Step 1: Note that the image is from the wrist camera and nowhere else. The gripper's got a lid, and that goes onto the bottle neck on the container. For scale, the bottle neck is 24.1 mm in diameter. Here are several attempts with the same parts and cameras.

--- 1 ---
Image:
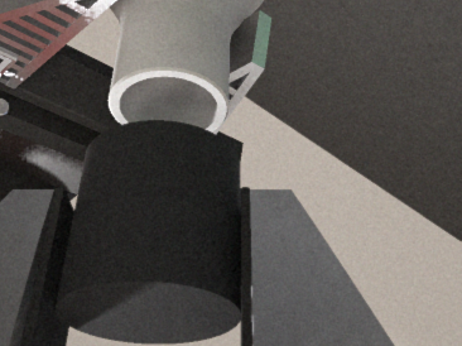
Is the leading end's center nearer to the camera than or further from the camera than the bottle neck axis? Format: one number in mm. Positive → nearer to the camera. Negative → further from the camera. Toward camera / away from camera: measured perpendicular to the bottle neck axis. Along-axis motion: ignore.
0

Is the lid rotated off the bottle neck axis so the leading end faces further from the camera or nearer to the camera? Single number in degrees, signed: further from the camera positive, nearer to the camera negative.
0
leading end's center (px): (163, 164)
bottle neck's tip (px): (168, 108)
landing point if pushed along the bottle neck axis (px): (168, 108)
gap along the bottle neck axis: 13 mm

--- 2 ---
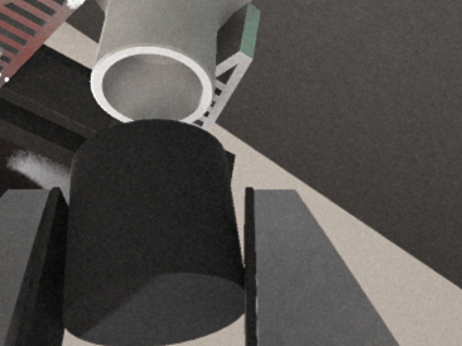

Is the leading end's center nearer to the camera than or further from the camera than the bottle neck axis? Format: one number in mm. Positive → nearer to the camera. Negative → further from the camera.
-6

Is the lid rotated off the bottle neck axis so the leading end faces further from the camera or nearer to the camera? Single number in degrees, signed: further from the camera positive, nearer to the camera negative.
-1
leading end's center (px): (150, 166)
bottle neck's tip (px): (152, 91)
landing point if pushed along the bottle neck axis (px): (157, 112)
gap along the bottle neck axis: 14 mm

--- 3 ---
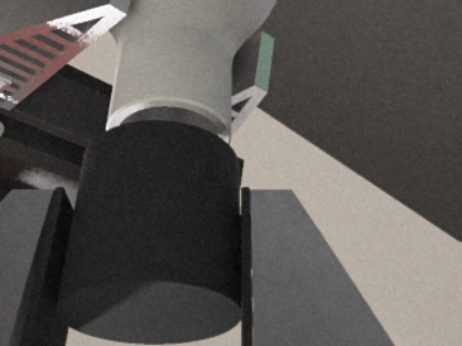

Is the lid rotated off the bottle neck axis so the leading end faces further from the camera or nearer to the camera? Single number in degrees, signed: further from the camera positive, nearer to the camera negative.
0
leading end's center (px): (162, 164)
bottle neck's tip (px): (169, 137)
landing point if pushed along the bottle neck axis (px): (164, 137)
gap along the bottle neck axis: 6 mm

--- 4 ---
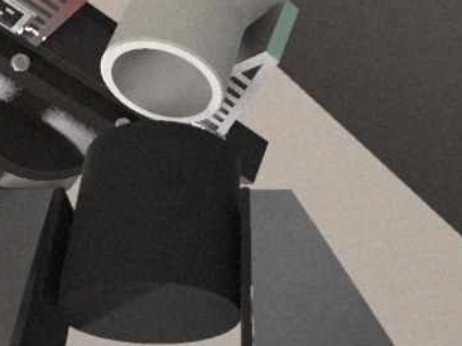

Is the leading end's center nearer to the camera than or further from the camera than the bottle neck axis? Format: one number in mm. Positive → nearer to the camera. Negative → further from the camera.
-7
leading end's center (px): (163, 164)
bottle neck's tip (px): (161, 85)
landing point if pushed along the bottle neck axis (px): (180, 115)
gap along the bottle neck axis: 12 mm

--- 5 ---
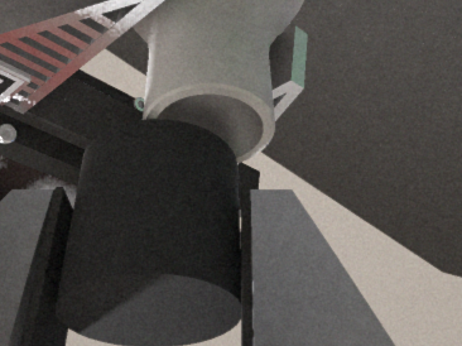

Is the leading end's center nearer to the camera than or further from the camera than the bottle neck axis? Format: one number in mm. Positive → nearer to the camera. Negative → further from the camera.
-8

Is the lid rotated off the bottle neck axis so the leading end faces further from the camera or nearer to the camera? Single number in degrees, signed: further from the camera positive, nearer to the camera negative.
0
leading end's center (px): (161, 166)
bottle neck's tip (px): (209, 130)
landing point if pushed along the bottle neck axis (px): (161, 155)
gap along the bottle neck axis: 3 mm

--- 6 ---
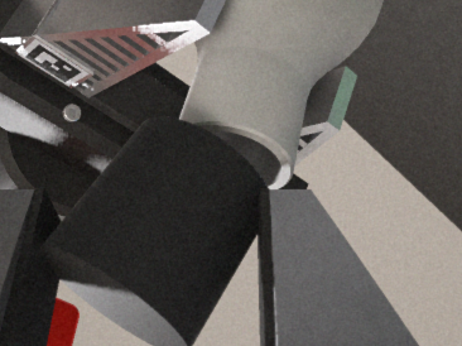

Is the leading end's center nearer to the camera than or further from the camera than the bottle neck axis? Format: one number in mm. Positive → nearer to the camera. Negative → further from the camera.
2

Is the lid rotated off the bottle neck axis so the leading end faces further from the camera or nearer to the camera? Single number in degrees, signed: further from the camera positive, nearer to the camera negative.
-3
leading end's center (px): (203, 170)
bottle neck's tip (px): (230, 162)
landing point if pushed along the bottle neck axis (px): (209, 151)
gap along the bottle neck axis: 4 mm

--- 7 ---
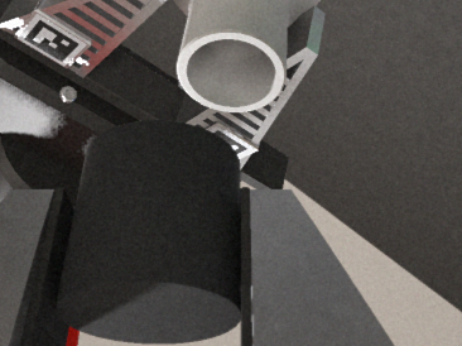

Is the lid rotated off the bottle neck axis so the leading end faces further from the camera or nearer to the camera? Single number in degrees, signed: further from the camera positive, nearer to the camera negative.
-7
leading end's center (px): (163, 164)
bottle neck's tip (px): (231, 74)
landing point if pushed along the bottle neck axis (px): (184, 71)
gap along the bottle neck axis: 27 mm

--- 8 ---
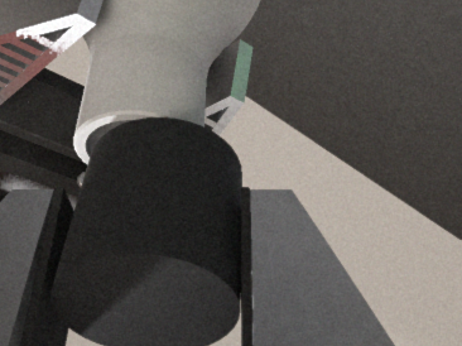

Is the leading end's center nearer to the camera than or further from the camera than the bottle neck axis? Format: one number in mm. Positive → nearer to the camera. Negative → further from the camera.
-2

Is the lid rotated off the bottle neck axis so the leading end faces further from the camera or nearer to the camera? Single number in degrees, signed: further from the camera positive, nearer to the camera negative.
11
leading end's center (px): (166, 172)
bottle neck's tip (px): (138, 151)
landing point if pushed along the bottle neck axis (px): (167, 159)
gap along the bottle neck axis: 3 mm
